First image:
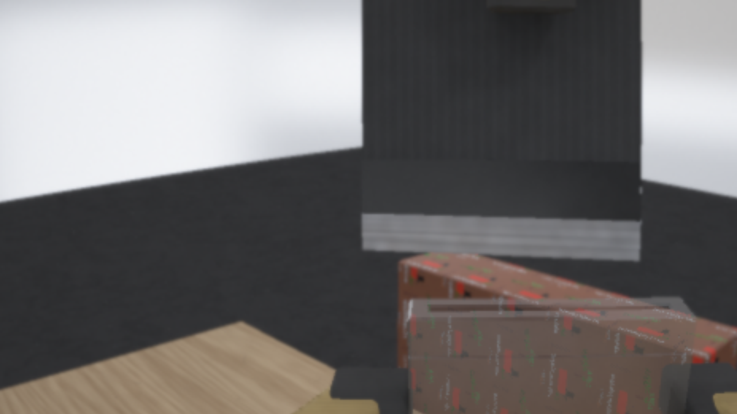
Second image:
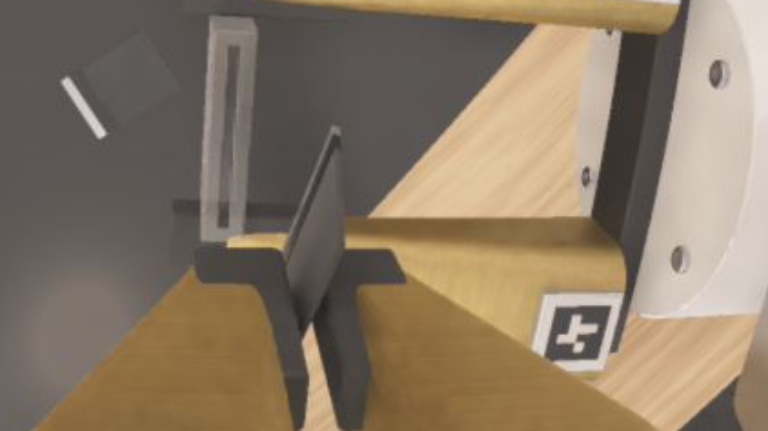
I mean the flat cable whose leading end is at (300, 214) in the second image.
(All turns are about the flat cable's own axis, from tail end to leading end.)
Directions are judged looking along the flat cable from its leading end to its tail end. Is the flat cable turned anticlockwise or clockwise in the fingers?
anticlockwise
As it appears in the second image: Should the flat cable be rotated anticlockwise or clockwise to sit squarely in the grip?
anticlockwise
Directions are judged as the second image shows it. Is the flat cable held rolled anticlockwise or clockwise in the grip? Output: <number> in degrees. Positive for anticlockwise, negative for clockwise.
-17
